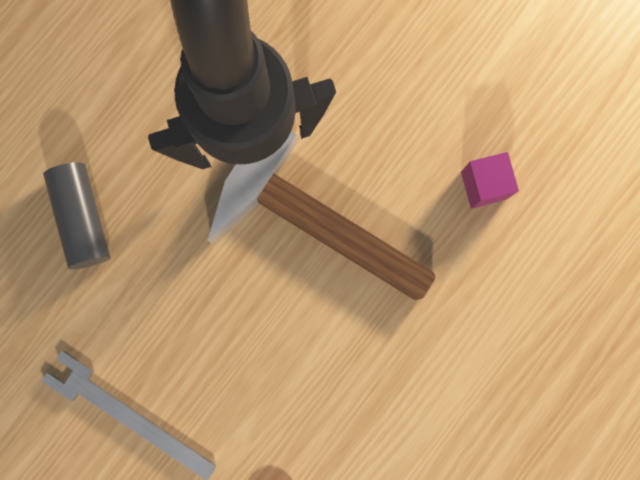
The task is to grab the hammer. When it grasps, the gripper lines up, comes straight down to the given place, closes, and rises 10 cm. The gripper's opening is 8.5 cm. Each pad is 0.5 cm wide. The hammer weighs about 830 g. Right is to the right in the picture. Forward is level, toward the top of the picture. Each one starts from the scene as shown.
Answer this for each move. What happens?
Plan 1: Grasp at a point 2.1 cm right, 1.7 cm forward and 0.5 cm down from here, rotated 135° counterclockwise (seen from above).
It swings in the fingers, since they grip too far from its center of mass.
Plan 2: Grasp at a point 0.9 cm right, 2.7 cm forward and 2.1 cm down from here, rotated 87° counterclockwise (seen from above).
A finger hits the hammer on the way in.
